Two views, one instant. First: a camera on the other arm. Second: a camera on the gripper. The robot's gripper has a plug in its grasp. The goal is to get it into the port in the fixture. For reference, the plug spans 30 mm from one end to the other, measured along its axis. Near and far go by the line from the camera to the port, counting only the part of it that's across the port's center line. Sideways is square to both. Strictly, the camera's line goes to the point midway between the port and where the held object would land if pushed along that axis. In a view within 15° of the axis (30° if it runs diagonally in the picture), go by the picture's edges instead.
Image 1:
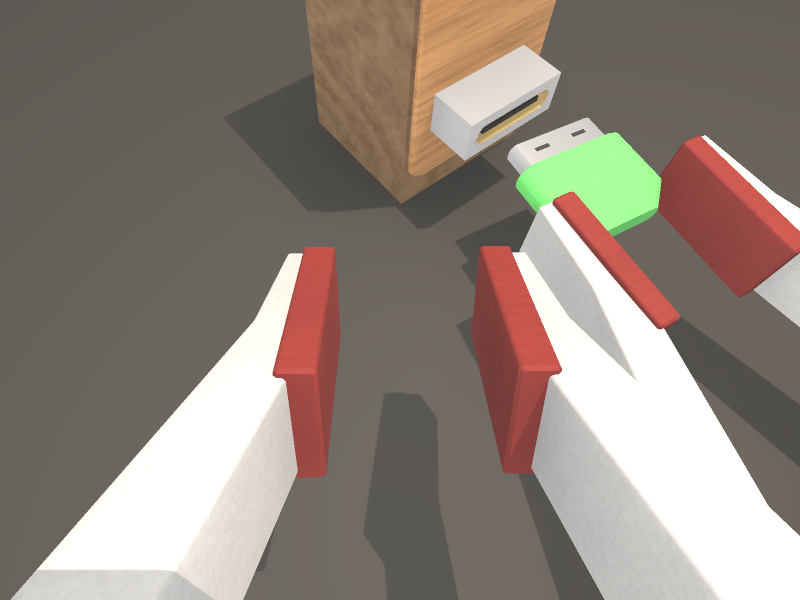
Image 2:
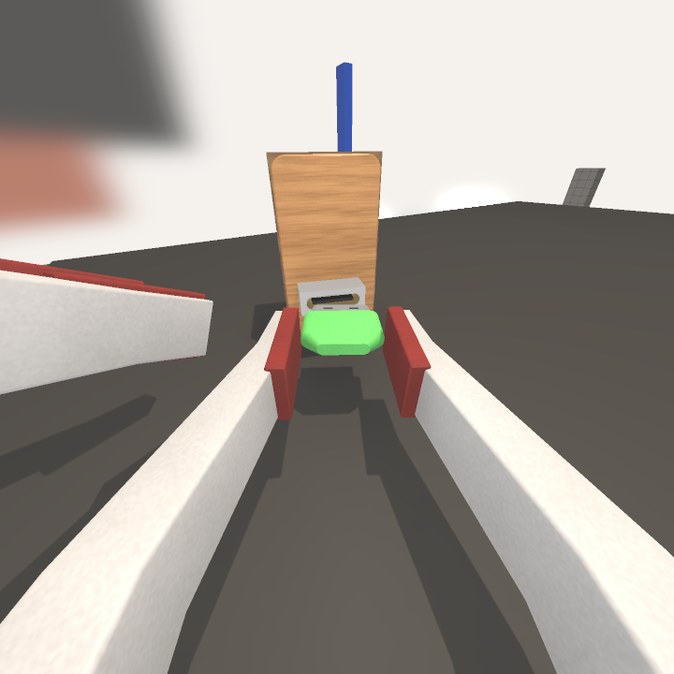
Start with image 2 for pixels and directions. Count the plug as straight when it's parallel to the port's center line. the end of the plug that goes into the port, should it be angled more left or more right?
left
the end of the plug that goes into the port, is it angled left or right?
right
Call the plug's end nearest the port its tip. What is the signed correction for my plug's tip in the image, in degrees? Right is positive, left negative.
-10°
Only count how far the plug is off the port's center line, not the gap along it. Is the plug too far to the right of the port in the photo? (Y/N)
Y
